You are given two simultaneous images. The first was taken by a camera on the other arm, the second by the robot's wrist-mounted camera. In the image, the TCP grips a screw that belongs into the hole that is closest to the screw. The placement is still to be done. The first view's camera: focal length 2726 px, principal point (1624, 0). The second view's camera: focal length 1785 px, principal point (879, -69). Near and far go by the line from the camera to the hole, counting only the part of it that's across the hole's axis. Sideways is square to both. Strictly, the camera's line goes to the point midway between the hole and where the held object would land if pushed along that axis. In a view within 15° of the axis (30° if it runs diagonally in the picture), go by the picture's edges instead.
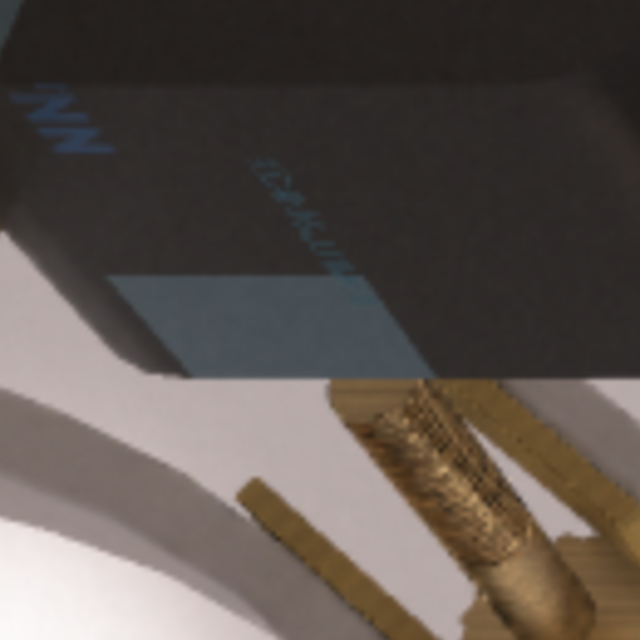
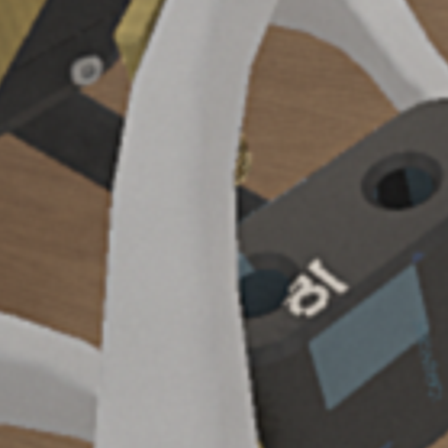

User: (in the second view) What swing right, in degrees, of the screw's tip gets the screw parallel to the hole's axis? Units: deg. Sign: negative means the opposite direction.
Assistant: 0
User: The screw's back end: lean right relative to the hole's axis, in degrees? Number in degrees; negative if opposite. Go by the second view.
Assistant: 0
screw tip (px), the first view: (373, 380)
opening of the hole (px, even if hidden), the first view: (268, 240)
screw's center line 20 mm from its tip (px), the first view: (479, 520)
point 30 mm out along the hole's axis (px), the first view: (446, 475)
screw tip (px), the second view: (221, 171)
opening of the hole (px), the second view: (256, 285)
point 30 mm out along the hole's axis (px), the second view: (190, 72)
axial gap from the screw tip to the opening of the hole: 17 mm
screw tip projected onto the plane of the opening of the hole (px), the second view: (256, 285)
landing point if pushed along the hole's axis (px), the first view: (267, 240)
